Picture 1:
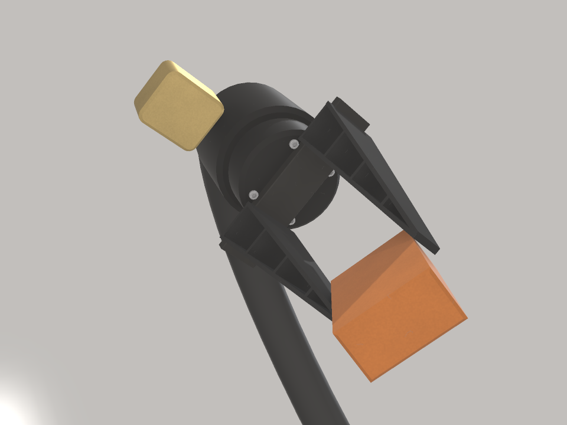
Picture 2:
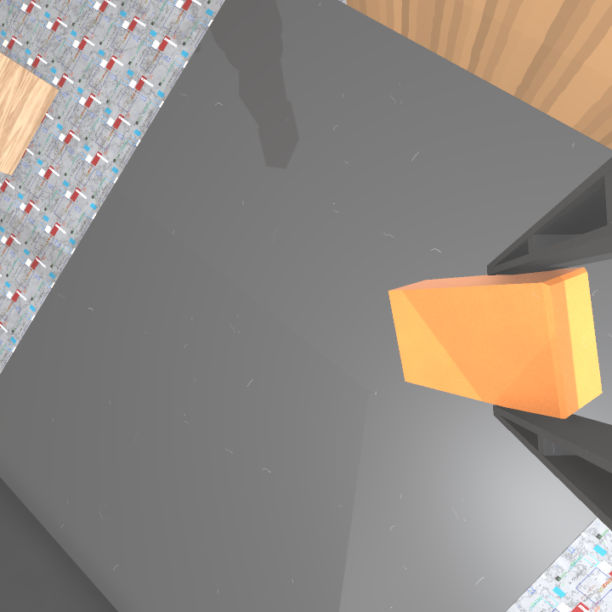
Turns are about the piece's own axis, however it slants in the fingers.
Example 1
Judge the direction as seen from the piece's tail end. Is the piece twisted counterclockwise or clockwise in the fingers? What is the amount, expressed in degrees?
counterclockwise, 14°
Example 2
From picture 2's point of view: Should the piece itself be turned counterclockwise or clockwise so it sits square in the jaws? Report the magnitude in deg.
clockwise, 14°
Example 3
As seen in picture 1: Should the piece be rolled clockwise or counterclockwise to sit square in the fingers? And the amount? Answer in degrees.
counterclockwise, 14°
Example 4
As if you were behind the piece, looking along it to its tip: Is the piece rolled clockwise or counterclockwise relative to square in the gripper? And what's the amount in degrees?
counterclockwise, 14°
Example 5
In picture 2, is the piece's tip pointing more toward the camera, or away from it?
away
